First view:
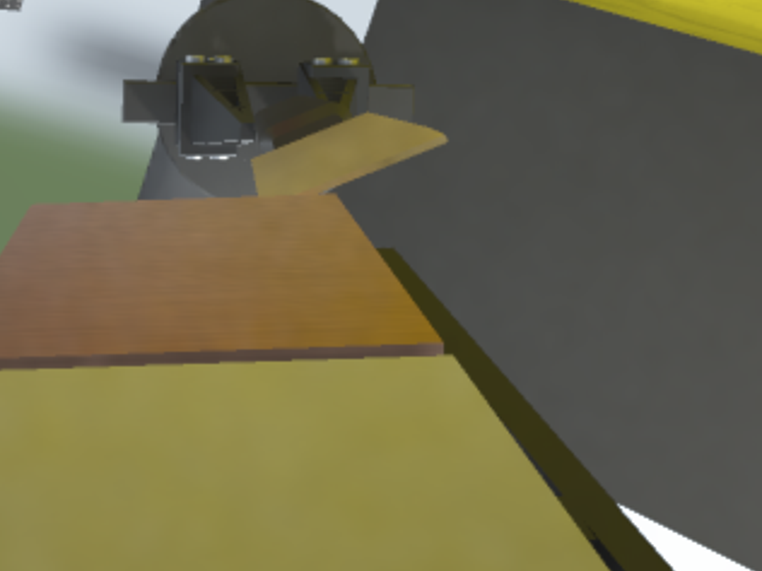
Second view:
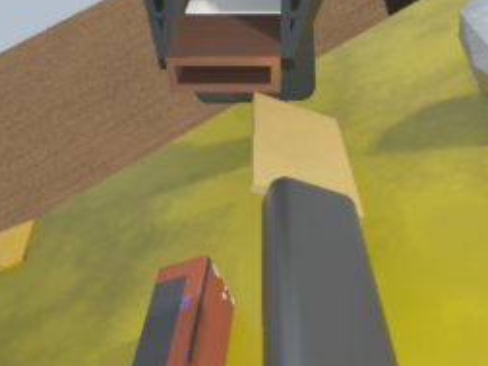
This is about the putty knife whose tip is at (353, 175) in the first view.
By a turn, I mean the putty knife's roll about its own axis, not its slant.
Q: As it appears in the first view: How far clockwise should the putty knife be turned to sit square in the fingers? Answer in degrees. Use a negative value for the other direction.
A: 23.4
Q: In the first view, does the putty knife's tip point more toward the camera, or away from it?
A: Toward
